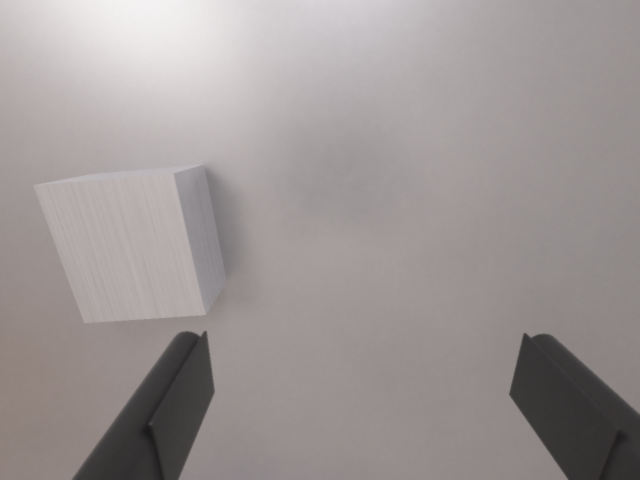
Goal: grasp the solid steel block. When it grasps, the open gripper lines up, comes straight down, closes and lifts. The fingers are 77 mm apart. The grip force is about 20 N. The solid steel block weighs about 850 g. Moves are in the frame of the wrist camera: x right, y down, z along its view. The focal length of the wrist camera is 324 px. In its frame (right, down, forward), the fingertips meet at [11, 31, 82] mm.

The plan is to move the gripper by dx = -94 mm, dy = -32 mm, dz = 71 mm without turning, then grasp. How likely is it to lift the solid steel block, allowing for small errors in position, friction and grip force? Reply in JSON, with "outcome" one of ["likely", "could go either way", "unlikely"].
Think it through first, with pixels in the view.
Open fingertips: [63, 238] and [225, 238]
Their height above the table: 11 mm
Way in: clear.
The fingers overlap it by 22 mm from their tips.
Width at the pads: 55 mm
Once gripped, the pads press on it head-on.
Weight: about 850 g
Center of mass: [145, 241], 1 mm horizontally from the middle of where it's gripped
The pads can hold that.
Answer: {"outcome": "likely"}
